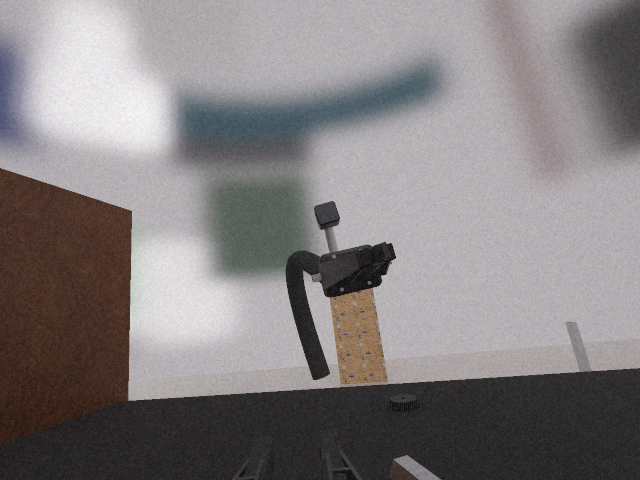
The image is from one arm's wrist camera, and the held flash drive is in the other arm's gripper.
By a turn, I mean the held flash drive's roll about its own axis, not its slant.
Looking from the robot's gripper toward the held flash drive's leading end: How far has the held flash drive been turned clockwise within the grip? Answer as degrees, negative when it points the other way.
5

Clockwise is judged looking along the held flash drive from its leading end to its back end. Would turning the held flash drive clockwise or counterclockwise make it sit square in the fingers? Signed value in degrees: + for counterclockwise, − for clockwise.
-5

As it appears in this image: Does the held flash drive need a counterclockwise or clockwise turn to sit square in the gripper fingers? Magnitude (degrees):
clockwise, 5°

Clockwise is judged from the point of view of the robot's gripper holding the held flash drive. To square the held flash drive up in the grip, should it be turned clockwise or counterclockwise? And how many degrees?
counterclockwise, 5°
